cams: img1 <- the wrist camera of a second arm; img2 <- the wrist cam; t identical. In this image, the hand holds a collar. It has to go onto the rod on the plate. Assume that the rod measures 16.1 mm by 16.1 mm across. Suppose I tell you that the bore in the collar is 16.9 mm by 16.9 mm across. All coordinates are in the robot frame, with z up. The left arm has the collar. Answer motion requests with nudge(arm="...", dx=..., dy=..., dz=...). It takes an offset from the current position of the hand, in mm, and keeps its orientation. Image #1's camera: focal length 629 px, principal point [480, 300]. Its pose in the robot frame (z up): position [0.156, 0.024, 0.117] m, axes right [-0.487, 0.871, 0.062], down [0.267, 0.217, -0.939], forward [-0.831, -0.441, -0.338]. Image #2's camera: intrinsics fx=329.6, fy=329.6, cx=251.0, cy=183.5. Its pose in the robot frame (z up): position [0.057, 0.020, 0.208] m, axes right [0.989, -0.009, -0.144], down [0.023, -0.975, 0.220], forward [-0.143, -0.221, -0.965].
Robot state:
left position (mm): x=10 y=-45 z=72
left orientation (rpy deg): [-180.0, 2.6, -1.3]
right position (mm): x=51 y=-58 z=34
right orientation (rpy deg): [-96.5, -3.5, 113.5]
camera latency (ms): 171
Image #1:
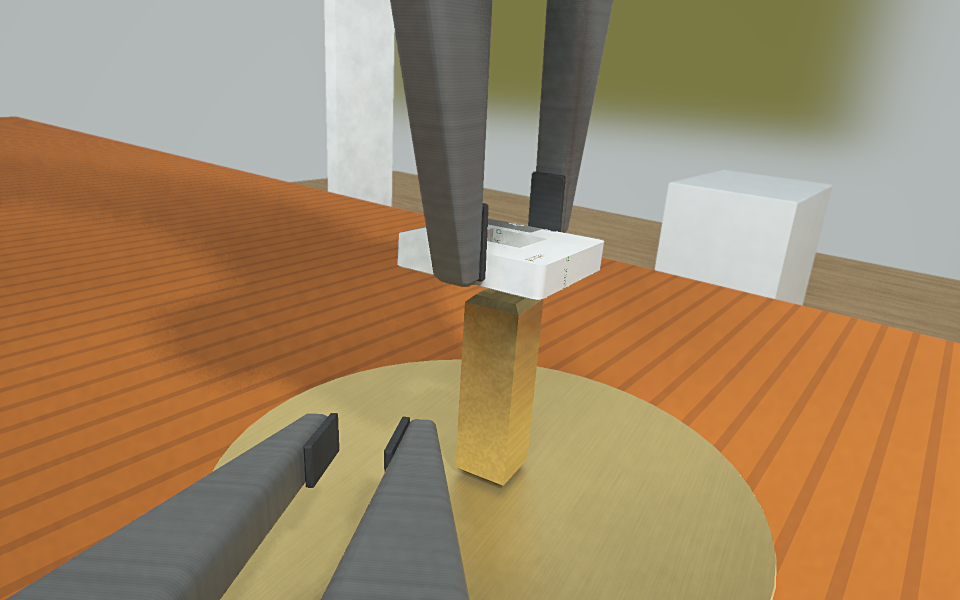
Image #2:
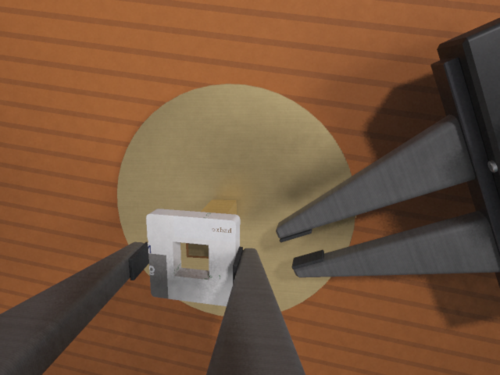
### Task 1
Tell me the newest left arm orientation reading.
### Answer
[-180.0, 2.6, -1.3]
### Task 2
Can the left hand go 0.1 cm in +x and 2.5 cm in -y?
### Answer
nudge(arm="left", dx=1, dy=-25, dz=0)
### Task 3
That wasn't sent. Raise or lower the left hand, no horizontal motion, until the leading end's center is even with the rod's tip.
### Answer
nudge(arm="left", dx=0, dy=0, dz=-7)
